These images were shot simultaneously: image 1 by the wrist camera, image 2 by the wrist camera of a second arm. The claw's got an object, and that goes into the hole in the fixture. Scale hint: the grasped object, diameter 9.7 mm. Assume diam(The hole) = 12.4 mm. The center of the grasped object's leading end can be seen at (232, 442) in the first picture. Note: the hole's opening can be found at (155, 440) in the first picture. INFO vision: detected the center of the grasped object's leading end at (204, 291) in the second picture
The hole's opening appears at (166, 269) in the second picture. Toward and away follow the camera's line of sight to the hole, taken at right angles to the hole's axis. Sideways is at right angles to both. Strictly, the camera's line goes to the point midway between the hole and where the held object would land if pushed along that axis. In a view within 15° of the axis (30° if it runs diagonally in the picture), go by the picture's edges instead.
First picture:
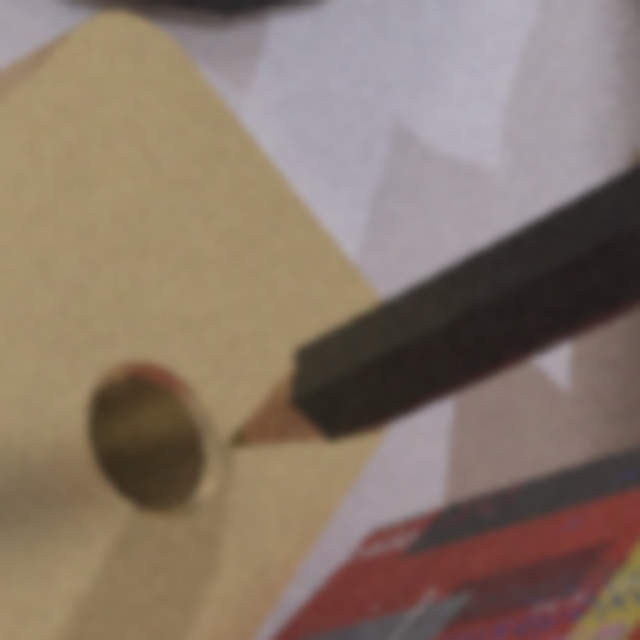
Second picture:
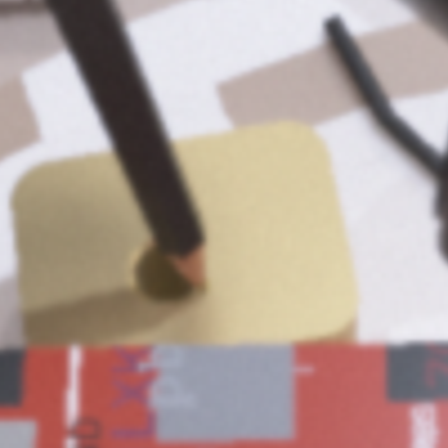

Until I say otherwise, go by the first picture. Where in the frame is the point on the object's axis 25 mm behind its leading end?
(381, 368)
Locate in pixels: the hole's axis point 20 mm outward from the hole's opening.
(310, 382)
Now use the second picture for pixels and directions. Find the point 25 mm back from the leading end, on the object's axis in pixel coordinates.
(171, 212)
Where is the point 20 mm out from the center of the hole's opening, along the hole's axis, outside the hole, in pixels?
(155, 217)
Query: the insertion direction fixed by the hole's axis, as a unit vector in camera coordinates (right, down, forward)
[0.03, 0.34, 0.94]
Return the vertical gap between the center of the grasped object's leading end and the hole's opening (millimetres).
0.2 mm
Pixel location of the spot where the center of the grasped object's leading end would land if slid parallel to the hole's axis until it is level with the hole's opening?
(204, 292)
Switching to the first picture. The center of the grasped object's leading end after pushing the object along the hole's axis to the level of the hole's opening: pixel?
(231, 443)
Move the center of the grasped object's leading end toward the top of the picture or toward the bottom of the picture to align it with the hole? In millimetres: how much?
up, 2.5 mm
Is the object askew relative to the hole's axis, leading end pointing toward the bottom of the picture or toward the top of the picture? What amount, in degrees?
down, 4°
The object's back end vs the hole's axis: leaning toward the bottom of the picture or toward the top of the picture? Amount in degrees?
up, 4°
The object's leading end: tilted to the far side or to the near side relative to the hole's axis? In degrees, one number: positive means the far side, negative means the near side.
11
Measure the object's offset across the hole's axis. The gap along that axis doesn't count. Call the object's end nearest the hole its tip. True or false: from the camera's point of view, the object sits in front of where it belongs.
False
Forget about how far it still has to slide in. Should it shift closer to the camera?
Yes
